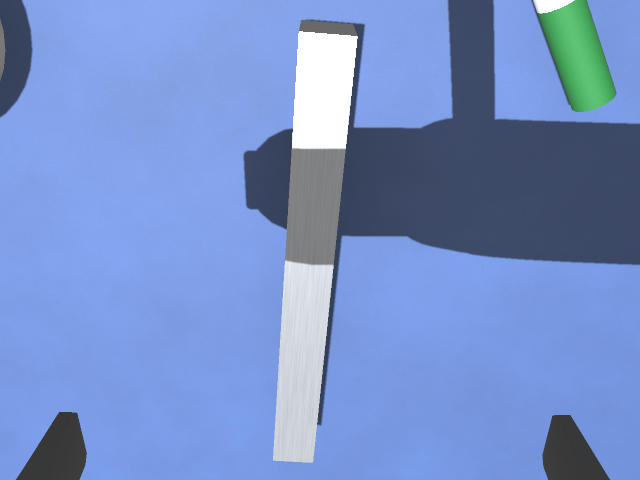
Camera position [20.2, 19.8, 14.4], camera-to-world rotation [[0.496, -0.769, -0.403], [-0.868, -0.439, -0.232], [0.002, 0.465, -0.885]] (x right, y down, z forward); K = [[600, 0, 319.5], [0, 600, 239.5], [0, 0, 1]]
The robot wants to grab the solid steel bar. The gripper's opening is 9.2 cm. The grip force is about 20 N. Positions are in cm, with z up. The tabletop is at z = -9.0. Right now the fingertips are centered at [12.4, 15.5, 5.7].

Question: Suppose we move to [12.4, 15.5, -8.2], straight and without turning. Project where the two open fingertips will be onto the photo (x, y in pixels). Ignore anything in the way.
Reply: [202, 174] and [431, 176]

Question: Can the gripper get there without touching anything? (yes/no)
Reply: yes

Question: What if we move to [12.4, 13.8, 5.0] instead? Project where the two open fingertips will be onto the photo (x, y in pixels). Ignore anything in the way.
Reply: [166, 435] and [594, 438]

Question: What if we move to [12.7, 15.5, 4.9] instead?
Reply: [98, 398] and [543, 401]

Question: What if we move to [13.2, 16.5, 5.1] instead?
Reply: [57, 366] and [522, 369]
